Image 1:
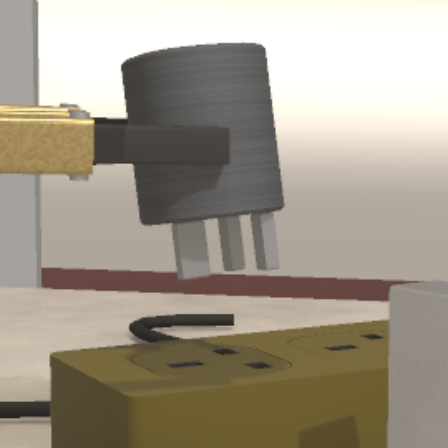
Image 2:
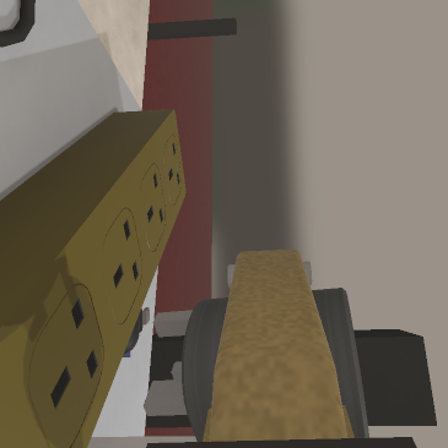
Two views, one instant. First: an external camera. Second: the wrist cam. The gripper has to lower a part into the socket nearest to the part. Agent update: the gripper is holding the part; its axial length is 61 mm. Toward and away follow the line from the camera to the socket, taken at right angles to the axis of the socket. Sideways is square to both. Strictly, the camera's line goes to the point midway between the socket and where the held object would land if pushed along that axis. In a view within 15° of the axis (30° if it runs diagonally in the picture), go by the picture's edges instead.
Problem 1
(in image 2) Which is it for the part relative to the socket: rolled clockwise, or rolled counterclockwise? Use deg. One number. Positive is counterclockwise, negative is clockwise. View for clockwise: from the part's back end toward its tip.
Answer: 0

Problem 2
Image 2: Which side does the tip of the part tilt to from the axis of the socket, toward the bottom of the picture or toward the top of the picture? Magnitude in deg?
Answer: down, 2°

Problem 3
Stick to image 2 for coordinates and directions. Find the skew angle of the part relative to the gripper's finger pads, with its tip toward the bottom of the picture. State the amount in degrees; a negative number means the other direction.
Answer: +6

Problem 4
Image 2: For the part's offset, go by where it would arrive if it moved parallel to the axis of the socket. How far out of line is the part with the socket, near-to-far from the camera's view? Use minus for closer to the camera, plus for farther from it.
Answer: +4.5 mm

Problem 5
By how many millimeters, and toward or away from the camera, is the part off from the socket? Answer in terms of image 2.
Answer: 4.5 mm away from the camera.

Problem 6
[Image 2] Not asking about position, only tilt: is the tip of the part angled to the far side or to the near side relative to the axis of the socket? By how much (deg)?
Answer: far side, 9°

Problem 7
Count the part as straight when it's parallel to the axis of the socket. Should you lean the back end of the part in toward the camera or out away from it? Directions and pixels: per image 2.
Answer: away
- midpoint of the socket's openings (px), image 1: (210, 361)
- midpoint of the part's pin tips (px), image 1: (220, 274)
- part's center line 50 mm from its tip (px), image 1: (197, 94)
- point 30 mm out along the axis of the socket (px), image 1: (210, 256)
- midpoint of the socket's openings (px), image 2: (72, 364)
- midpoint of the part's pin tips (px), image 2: (156, 375)
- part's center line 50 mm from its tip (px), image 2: (317, 367)
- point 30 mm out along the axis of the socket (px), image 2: (168, 362)
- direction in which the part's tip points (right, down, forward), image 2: [-0.98, 0.14, 0.17]
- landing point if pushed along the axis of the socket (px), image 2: (77, 376)
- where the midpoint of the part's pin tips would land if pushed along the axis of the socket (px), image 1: (220, 365)

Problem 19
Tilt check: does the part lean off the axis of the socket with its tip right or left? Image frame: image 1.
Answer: right

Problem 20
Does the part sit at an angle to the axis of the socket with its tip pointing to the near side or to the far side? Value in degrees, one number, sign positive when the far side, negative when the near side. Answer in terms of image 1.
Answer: -5

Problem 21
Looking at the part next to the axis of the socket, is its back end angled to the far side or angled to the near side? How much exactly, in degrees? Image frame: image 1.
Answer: far side, 5°
